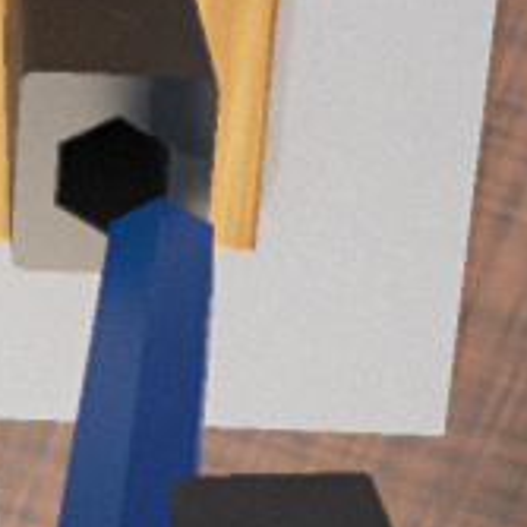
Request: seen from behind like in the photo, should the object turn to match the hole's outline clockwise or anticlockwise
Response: clockwise
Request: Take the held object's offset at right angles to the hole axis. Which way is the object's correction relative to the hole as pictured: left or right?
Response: Left
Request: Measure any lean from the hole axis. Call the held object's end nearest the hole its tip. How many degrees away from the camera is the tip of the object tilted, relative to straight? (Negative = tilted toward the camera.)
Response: 1.6°
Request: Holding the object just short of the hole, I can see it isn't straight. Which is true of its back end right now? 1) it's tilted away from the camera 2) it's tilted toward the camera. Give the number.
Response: 2
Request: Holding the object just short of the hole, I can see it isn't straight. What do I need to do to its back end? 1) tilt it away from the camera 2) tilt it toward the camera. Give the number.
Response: 1
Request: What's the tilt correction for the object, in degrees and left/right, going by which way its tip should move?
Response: 7.0° left
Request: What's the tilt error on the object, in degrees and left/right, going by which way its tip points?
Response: 7.0° right
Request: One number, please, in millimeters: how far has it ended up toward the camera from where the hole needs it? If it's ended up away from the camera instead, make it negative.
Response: -4.1 mm
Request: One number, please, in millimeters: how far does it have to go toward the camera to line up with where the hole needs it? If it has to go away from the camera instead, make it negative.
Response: +4.1 mm
